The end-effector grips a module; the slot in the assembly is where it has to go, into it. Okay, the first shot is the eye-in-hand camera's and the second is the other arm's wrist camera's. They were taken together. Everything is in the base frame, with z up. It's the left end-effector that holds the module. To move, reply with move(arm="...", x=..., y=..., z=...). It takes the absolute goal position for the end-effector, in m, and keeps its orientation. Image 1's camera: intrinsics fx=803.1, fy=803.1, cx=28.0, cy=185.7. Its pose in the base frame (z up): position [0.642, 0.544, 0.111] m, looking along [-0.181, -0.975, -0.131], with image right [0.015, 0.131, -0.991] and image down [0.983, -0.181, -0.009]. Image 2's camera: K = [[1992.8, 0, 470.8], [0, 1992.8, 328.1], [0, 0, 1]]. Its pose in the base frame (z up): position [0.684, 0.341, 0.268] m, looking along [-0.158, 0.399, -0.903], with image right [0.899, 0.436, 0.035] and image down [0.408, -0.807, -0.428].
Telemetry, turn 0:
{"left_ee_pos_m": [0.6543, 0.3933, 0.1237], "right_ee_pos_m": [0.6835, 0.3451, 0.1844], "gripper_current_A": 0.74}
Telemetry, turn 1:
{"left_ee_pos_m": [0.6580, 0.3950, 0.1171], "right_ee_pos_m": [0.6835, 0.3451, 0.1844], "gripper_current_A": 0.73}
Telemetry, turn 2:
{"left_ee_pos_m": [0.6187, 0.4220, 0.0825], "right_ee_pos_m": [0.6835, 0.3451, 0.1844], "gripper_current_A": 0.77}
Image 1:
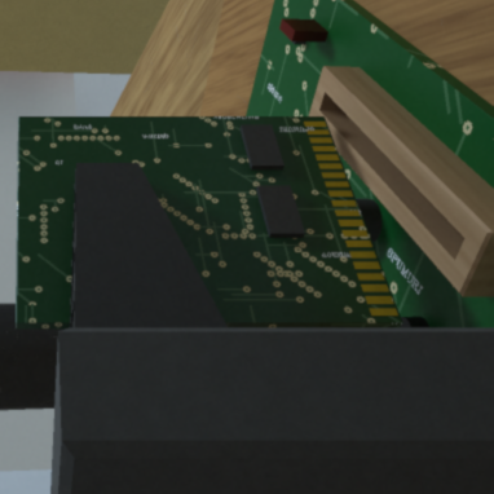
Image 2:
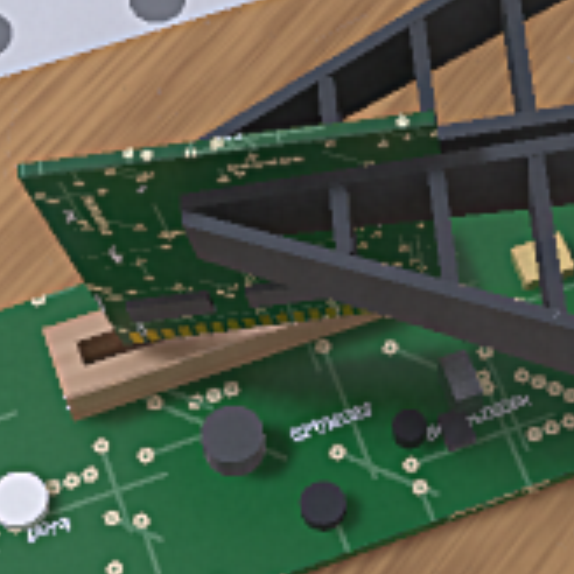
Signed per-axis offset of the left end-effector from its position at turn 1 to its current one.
[-0.0393, 0.0270, -0.0346]
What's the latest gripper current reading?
0.77 A
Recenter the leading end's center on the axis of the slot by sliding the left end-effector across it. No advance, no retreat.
move(arm="left", x=0.6116, y=0.4233, z=0.0825)
